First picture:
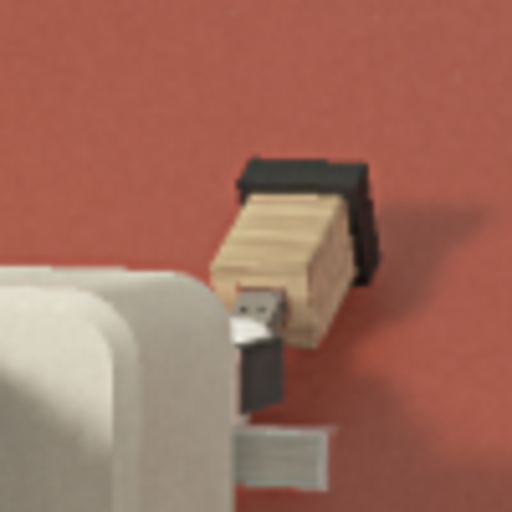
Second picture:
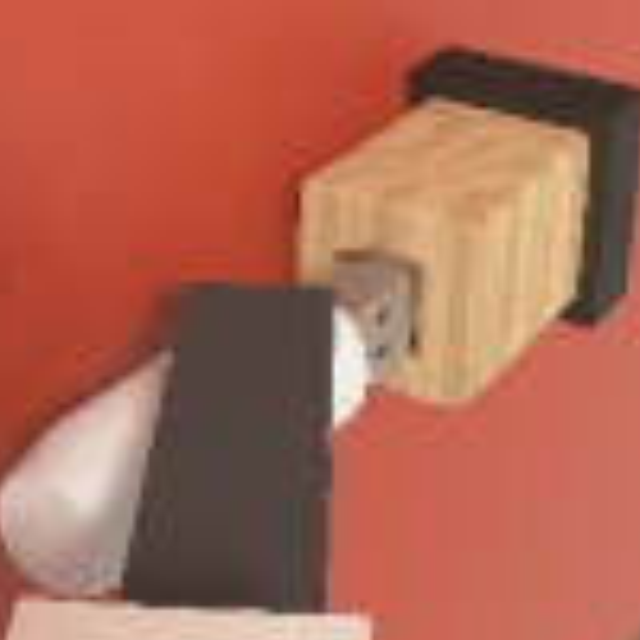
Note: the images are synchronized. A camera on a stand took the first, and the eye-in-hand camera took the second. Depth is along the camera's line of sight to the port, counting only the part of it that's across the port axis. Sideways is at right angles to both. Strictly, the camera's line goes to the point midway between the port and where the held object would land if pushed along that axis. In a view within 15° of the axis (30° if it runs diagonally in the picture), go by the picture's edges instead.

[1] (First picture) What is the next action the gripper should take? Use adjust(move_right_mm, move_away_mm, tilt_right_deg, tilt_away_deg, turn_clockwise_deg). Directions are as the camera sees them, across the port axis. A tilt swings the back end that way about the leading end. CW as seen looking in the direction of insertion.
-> adjust(-0.1, 0.0, -1, -1, 1)
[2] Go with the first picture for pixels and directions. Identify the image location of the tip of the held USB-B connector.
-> x=264, y=307
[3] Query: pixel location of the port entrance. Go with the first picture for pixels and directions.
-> x=264, y=307
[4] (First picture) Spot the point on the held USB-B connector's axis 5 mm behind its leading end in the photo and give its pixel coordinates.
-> x=257, y=323
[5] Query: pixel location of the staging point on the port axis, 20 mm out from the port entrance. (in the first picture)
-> x=233, y=367
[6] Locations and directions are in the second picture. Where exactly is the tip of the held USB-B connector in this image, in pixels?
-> x=378, y=299
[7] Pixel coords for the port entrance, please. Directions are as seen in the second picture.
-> x=380, y=297
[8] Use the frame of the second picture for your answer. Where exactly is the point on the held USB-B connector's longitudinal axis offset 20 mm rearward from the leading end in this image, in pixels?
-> x=253, y=391
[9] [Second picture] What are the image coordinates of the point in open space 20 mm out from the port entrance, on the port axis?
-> x=260, y=392
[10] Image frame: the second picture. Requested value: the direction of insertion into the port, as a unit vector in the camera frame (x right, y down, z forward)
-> [0.50, -0.21, 0.84]
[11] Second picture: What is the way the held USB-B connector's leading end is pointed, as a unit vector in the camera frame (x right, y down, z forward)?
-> [0.53, -0.20, 0.83]
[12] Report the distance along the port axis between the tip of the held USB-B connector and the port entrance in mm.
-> 0.3 mm
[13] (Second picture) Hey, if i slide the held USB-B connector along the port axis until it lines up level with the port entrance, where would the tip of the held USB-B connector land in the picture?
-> x=380, y=298
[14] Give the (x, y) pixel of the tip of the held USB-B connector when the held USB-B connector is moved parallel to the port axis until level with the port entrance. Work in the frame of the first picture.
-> x=265, y=307
